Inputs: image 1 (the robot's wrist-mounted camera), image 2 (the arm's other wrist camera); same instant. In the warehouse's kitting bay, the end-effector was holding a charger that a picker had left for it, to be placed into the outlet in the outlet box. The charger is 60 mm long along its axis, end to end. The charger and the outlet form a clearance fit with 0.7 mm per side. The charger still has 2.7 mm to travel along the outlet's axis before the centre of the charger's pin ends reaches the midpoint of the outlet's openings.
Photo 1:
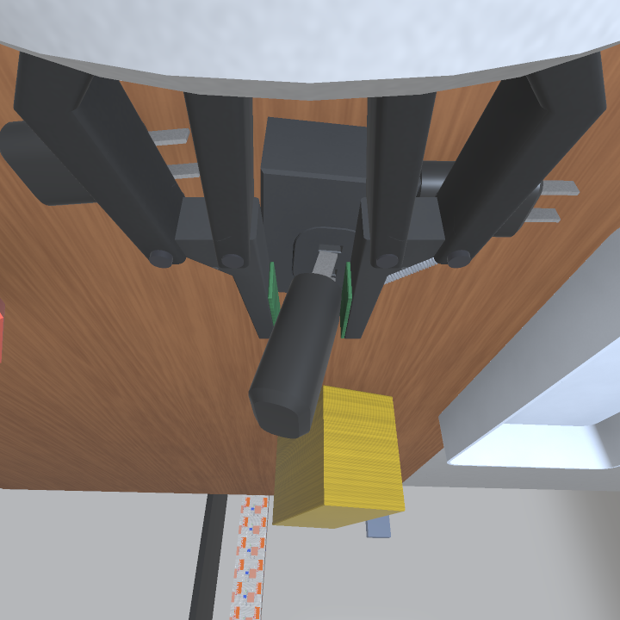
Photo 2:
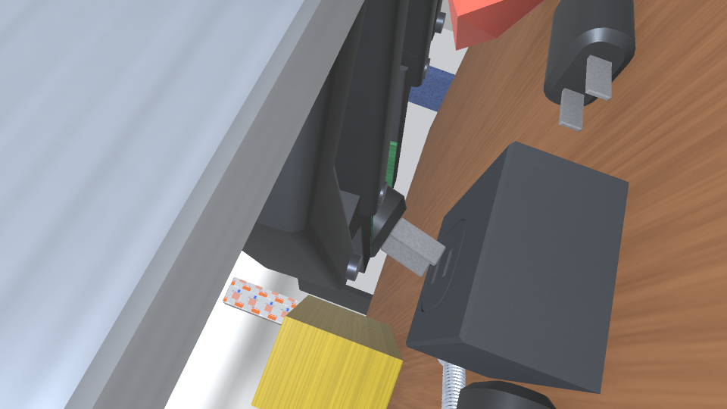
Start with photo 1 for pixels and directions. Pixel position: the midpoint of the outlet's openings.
[328, 260]
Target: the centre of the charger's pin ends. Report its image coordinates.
[328, 265]
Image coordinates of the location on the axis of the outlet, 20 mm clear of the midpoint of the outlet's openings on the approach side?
[328, 304]
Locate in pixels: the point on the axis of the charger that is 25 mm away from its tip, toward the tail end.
[310, 319]
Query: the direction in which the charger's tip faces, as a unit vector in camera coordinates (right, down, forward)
[0.26, -0.77, 0.58]
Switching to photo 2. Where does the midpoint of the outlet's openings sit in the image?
[441, 266]
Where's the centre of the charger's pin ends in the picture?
[433, 263]
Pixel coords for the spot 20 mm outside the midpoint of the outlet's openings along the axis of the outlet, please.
[378, 242]
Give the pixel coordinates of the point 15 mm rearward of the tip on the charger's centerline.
[391, 234]
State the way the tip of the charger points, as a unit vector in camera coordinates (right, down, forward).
[0.83, 0.55, -0.10]
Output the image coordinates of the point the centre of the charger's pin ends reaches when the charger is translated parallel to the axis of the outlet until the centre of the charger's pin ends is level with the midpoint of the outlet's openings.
[442, 266]
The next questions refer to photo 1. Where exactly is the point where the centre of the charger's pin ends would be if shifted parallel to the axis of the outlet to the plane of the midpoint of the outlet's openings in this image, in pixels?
[328, 260]
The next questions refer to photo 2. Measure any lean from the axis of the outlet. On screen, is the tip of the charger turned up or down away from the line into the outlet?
down
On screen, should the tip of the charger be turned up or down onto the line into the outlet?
up
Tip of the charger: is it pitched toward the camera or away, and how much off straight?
Toward, 3°
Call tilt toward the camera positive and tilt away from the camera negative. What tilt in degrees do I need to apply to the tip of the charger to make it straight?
-3°
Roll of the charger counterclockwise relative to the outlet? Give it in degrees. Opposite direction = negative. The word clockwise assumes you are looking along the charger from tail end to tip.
6
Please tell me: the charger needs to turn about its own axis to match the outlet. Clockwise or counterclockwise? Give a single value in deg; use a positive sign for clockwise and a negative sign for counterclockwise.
6
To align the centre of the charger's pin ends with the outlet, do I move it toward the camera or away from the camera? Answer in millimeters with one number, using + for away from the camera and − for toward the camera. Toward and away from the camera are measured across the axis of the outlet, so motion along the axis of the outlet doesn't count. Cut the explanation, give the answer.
0.3
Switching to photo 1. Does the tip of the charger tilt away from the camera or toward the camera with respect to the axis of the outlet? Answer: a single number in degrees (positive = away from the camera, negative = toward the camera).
3
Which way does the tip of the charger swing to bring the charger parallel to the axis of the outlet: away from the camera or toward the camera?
Toward
